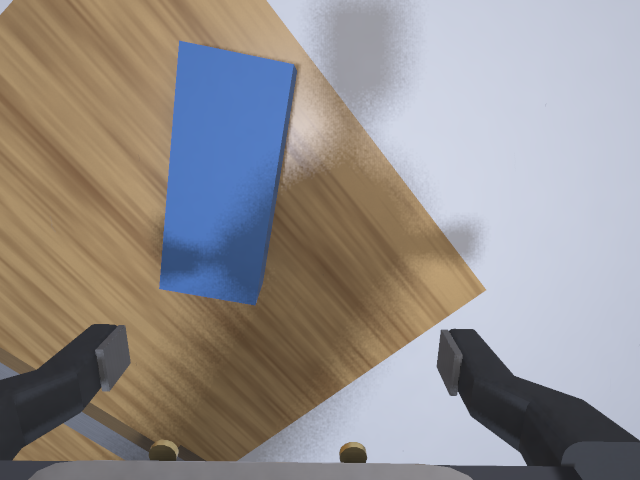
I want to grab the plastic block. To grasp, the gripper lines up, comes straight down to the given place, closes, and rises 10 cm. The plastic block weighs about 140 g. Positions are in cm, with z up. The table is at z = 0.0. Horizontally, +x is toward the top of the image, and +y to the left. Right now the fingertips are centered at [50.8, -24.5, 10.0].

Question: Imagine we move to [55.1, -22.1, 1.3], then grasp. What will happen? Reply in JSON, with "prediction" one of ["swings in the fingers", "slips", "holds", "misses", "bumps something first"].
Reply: {"prediction": "holds"}

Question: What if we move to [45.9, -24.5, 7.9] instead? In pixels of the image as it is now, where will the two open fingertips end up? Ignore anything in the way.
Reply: [169, 422] and [413, 425]

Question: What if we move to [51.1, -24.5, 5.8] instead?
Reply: [173, 282] and [410, 285]
